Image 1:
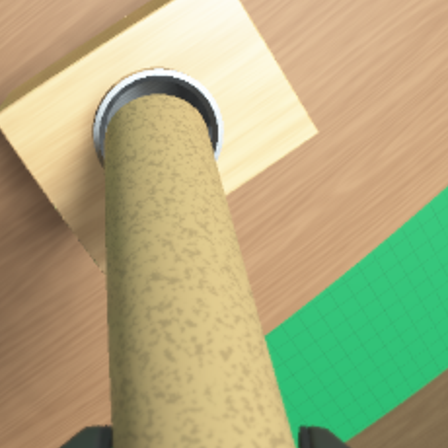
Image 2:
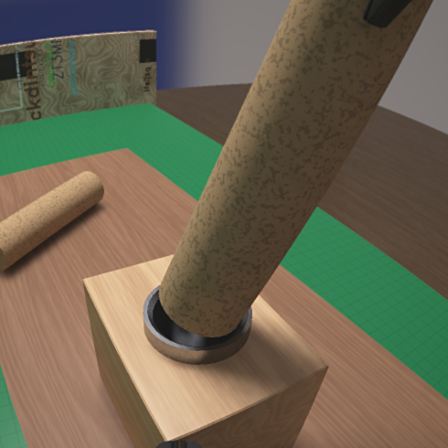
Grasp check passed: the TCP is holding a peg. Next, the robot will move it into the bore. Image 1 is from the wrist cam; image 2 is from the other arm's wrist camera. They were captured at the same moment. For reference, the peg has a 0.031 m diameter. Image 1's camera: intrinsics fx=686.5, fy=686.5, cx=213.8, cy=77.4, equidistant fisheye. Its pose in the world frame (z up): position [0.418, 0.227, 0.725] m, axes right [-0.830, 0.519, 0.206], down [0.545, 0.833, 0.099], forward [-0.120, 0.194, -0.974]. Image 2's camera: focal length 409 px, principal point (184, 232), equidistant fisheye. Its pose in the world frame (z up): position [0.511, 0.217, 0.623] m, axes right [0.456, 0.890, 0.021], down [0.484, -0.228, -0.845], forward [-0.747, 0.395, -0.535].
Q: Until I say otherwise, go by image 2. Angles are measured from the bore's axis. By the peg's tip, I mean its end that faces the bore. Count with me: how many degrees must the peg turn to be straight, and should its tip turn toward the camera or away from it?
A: 4 degrees, toward the camera.
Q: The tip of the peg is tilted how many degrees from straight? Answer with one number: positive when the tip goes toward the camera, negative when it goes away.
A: -4°
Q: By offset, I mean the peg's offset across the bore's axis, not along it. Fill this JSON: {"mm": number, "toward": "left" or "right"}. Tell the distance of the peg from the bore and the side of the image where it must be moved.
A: {"mm": 0.8, "toward": "left"}
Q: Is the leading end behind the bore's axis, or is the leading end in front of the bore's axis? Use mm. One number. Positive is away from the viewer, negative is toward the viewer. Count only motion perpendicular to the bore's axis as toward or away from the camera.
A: -1.5
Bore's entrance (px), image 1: (159, 134)
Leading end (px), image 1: (156, 141)
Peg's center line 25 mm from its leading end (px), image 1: (163, 188)
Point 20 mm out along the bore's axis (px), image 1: (168, 147)
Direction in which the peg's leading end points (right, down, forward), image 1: [-0.14, -0.42, 0.90]
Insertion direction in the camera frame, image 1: [-0.21, -0.10, 0.97]
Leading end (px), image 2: (200, 301)
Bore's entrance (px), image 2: (197, 309)
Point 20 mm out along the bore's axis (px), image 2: (200, 266)
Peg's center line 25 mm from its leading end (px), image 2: (229, 250)
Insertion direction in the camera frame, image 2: [-0.02, 0.84, 0.53]
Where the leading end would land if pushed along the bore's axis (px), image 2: (199, 312)
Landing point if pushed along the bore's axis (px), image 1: (154, 137)
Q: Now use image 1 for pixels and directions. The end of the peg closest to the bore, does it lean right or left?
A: It leans right.
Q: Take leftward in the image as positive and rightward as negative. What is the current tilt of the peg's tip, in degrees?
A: -3°
